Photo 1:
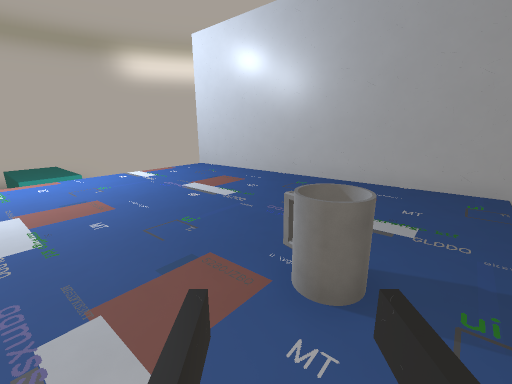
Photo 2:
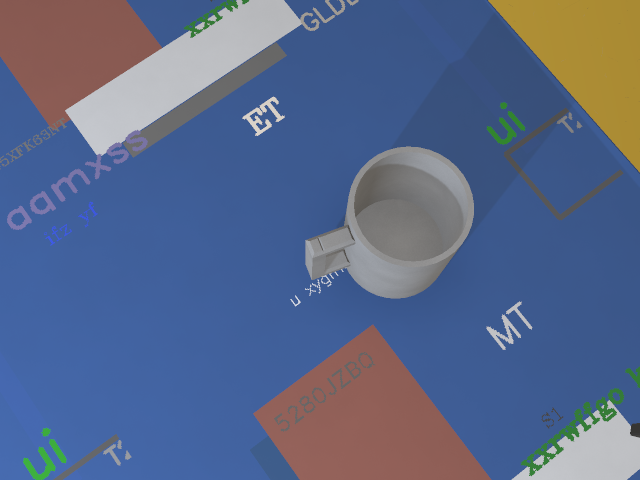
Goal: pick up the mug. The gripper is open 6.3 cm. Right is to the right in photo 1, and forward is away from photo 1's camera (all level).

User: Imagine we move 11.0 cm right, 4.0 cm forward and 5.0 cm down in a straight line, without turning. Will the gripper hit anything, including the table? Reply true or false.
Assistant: false
